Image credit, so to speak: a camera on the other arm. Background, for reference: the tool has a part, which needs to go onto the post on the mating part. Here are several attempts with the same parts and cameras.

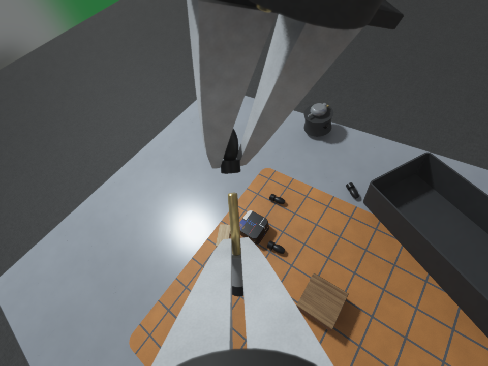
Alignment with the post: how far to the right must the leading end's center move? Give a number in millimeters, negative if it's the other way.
0.0
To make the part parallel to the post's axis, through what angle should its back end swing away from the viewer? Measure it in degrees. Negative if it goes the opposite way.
0
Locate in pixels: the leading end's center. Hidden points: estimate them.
(230, 172)
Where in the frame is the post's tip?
(232, 193)
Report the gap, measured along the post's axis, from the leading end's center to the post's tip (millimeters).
14.2

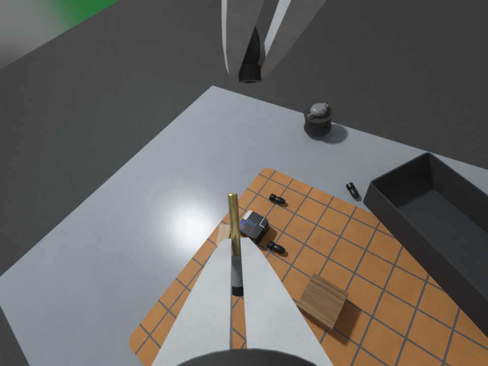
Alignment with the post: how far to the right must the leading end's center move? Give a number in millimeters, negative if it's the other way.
-15.4
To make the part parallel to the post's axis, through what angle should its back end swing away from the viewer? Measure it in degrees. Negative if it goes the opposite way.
5
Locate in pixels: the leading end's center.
(249, 81)
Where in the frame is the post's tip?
(232, 193)
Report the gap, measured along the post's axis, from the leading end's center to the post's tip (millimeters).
67.3

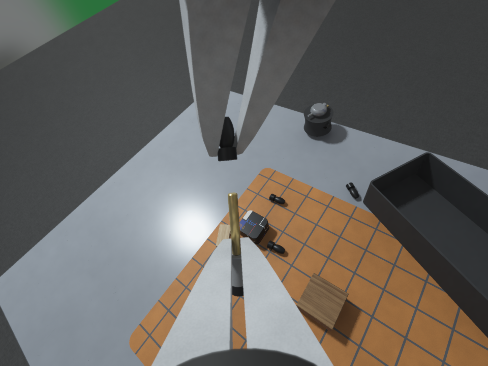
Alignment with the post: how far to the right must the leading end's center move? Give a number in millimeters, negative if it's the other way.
1.5
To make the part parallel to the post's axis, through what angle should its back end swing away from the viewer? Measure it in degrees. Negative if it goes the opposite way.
-5
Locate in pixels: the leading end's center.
(227, 160)
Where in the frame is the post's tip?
(232, 193)
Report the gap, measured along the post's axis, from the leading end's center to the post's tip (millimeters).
22.0

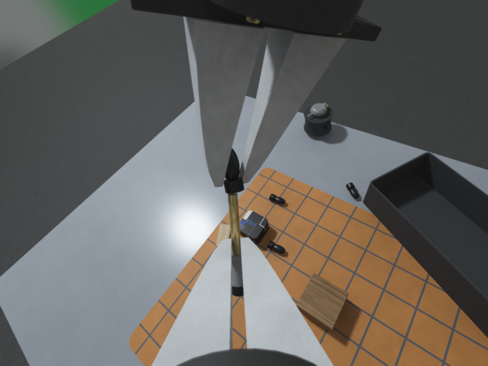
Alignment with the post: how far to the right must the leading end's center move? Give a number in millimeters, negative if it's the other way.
-1.8
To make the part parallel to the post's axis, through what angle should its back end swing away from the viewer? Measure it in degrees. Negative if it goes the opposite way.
2
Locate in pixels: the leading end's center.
(235, 190)
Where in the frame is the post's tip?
(232, 193)
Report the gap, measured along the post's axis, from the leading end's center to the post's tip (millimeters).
1.4

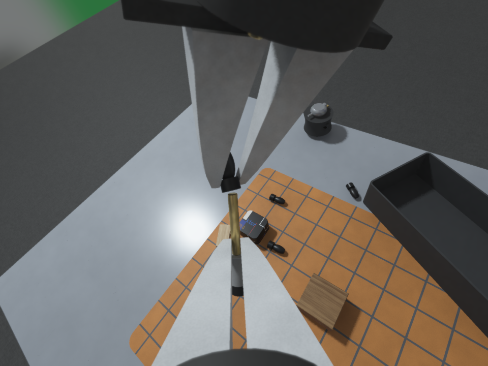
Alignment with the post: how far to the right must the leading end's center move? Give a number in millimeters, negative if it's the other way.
0.4
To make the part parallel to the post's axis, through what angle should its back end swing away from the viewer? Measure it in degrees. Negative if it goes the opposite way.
-10
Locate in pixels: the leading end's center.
(231, 190)
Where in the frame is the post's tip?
(232, 193)
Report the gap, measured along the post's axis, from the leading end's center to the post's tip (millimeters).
2.5

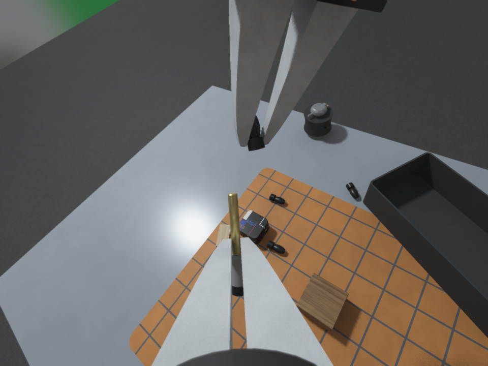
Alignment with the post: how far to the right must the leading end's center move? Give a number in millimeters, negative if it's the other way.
-19.5
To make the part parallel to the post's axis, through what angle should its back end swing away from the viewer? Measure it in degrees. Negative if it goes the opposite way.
-6
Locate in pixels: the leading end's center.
(256, 149)
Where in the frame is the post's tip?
(232, 193)
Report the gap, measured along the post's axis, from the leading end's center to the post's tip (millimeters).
27.2

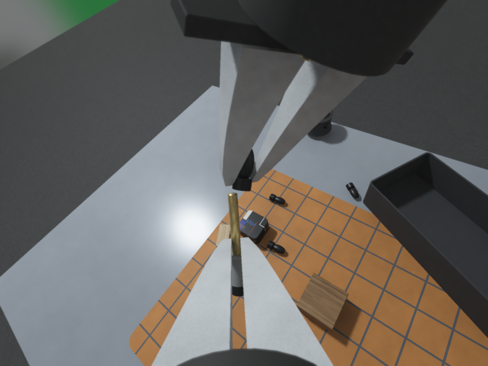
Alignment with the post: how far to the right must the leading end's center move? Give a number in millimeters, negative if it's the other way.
-6.2
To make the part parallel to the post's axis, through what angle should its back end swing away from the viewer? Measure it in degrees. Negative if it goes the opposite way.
-4
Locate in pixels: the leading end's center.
(241, 189)
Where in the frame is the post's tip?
(232, 193)
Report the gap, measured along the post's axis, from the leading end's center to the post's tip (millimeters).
1.4

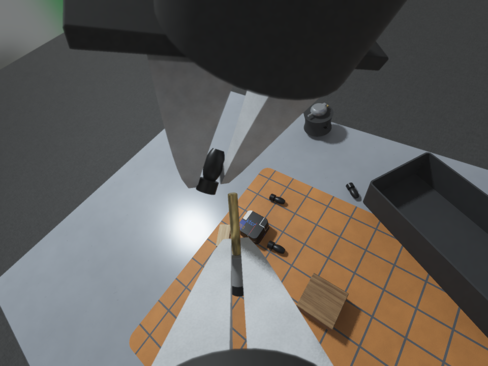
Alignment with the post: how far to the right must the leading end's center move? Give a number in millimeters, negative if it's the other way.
17.5
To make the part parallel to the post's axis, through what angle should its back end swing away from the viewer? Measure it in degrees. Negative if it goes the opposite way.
-3
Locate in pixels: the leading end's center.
(205, 191)
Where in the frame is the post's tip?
(232, 193)
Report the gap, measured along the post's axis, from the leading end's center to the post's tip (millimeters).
3.4
